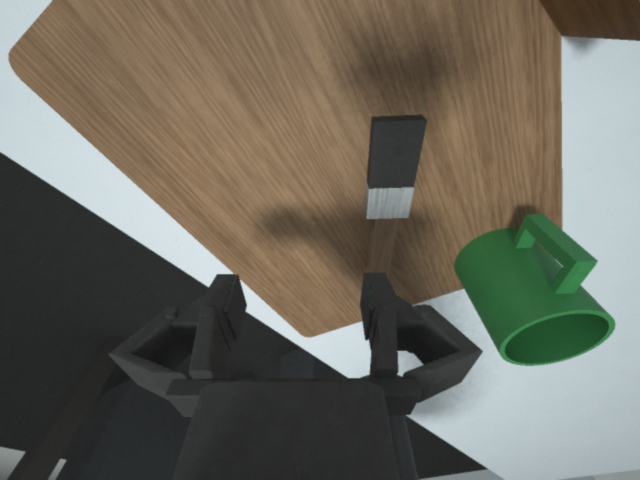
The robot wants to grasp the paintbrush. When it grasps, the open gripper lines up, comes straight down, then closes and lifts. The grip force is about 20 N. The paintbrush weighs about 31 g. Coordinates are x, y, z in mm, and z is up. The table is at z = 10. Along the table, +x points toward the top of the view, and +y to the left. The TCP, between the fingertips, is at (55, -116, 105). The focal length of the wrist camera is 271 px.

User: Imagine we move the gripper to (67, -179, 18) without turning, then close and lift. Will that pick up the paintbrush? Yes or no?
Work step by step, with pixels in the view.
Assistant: Open fingertips: (352, 186) and (435, 185)
Their height above the table: 8 mm
Way in: clear.
The fingers overlap it by 5 mm from their tips.
Width at the pads: 31 mm
Once gripped, the pads press on it head-on.
Weight: about 31 g
Center of mass: (386, 210), 22 mm horizontally from the middle of where it's gripped
The pads can hold that.
Answer: Yes

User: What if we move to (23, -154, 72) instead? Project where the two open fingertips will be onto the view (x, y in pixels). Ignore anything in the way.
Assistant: (318, 284) and (407, 283)

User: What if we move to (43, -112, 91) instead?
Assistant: (245, 285) and (350, 284)

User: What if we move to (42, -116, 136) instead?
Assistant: (232, 362) and (367, 361)
